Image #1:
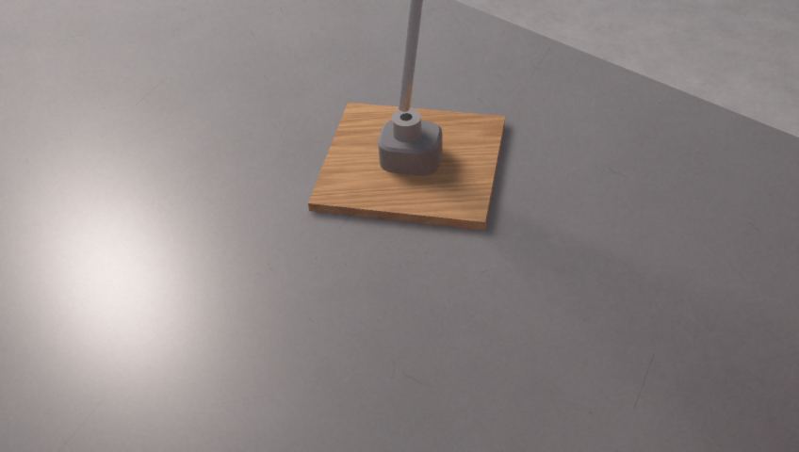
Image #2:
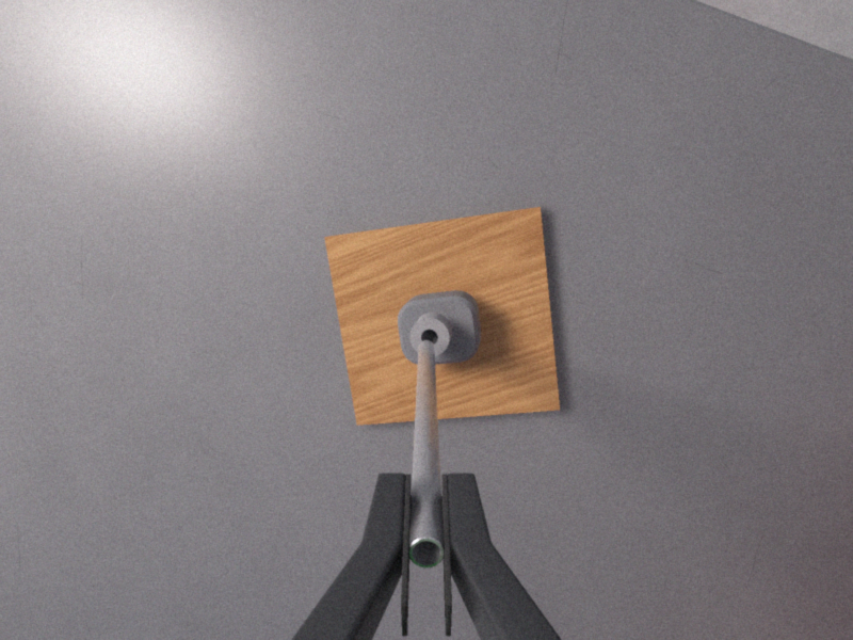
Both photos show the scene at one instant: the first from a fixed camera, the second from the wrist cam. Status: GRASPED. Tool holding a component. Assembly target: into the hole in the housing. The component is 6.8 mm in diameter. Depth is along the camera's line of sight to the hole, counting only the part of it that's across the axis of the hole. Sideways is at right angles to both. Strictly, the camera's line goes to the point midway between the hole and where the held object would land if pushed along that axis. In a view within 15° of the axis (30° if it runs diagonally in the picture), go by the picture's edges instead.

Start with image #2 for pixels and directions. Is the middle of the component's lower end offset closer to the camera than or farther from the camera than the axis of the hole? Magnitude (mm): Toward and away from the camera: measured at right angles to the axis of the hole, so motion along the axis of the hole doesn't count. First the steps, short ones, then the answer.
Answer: Image #2: tip at (426, 348), hole at (429, 337)
Image #1: tip at (404, 107), hole at (406, 117)
Let g be the gap along the axis, d the offset away from image #2's camera, and s the offset to the right in image #2
s ≈ 1.1 mm
In image #2 it looks 4.5 mm out along the axis: 0.28 g + 0.96 d - 0.01 s = 4.5
In image #1 it looks 5.4 mm out along the axis: 0.79 g - 0.4 d - 0.46 s = 5.4
Solving: g = 8.6 mm, d = 2.2 mm
Answer: 2.2 mm farther

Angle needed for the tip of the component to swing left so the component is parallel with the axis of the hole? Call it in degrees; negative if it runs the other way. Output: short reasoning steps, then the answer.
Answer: Tip at (426, 348)
50 mm back along its center line: (426, 392)
If it were straight, that would be at (404, 386)
The difference has a component of 21.7 px right
At about 2.98 px/mm, that's 21.7 / 2.98 = 7.3 mm
Its tail end leans asin(7.3 / 50) = 8° that way, so its tip points left
Answer: -8
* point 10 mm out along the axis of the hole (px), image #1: (405, 103)
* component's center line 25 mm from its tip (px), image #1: (407, 74)
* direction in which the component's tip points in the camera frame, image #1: [-0.08, 0.65, 0.76]
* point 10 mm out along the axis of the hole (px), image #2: (426, 343)
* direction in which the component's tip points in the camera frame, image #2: [0.00, -0.25, 0.97]
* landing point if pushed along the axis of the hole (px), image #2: (429, 343)
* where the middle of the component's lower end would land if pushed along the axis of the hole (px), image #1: (404, 119)

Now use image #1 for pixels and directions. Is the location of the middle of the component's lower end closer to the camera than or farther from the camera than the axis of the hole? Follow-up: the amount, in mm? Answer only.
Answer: 2.3 mm closer
